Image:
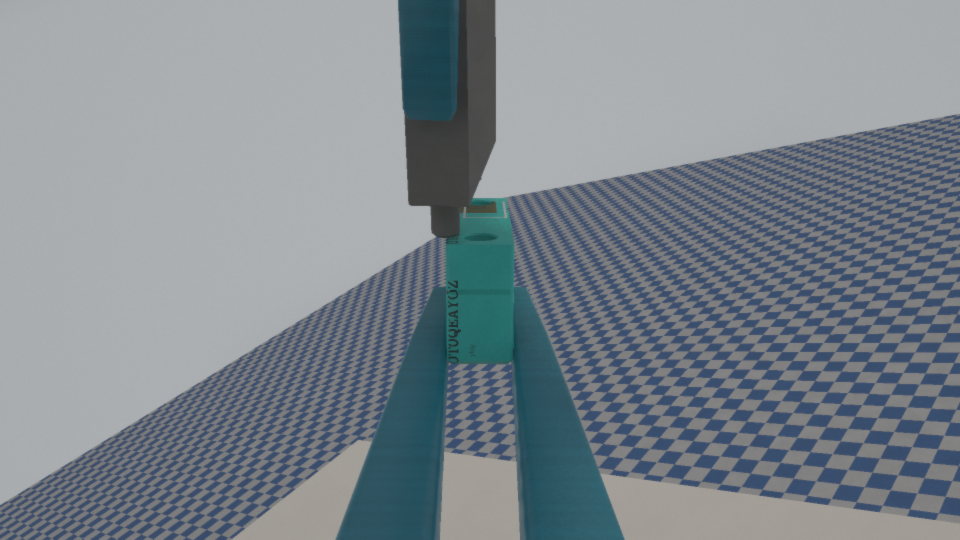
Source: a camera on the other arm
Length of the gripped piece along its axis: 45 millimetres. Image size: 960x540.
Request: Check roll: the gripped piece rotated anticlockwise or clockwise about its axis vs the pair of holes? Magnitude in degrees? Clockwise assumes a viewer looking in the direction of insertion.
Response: 6° clockwise
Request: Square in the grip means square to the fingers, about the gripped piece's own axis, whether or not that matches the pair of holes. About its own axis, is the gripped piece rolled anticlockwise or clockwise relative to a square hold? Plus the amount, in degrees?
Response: 0°
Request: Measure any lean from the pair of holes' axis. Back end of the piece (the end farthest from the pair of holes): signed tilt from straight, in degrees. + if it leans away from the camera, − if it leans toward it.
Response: -7°
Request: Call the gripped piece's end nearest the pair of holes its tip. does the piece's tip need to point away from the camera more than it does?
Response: no
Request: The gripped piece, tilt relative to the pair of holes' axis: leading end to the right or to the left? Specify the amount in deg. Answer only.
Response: 1° right
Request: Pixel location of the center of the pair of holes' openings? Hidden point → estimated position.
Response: x=479, y=218
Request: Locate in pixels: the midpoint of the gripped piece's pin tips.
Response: x=458, y=205
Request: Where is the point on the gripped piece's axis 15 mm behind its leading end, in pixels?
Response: x=457, y=135
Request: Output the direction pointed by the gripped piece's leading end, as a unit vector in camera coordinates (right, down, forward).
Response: [0.01, 0.93, 0.38]
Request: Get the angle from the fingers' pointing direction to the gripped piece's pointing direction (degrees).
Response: 7
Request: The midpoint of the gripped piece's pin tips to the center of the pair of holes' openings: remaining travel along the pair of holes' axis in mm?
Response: 2.7 mm
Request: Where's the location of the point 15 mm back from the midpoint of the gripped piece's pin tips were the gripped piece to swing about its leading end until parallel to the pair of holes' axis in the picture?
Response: x=458, y=134
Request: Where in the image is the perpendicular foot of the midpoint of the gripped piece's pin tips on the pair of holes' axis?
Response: x=479, y=205
